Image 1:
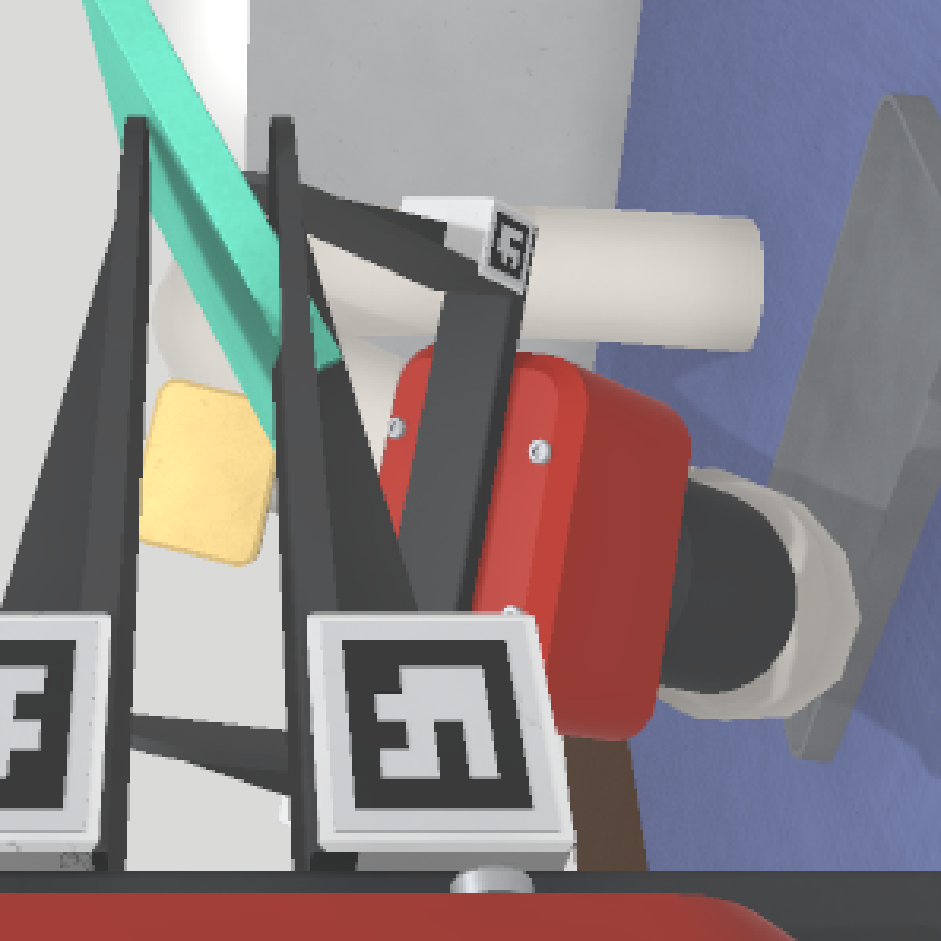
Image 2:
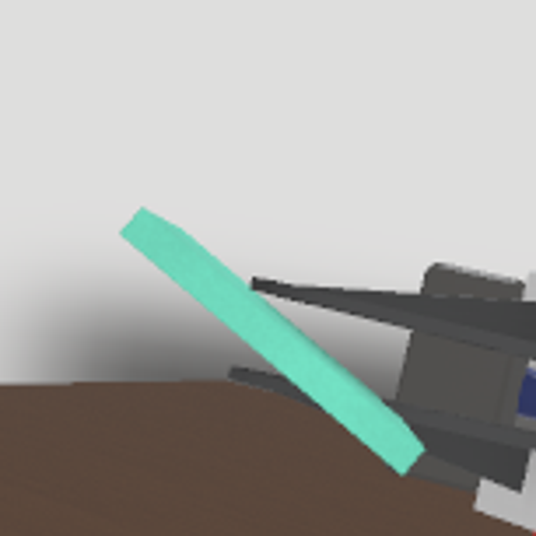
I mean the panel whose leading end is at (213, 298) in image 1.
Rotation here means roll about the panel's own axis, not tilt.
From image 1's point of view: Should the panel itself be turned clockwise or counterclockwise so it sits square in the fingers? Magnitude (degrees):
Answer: 27.2° clockwise

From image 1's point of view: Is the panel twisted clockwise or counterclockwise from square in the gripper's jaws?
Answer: Counterclockwise

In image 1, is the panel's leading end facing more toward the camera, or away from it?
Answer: Away
